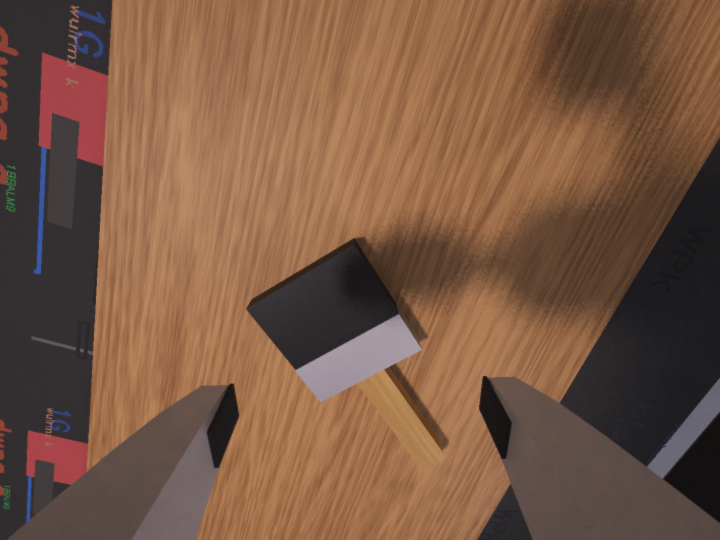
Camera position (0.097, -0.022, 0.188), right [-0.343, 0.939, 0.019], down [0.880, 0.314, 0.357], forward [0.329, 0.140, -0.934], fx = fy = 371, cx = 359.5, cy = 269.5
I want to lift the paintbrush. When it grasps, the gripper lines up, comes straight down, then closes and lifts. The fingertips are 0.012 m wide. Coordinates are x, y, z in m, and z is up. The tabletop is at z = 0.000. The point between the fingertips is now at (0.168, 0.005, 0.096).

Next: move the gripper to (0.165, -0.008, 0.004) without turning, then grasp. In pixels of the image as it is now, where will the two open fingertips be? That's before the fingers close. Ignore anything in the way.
(263, 268) and (403, 264)

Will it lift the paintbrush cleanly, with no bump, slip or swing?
No

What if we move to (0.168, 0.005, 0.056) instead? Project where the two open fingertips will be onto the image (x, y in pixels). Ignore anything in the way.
(265, 331) and (448, 326)

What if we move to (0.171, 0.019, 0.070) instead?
(292, 367) and (488, 362)

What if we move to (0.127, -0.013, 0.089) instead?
(215, 251) and (481, 245)
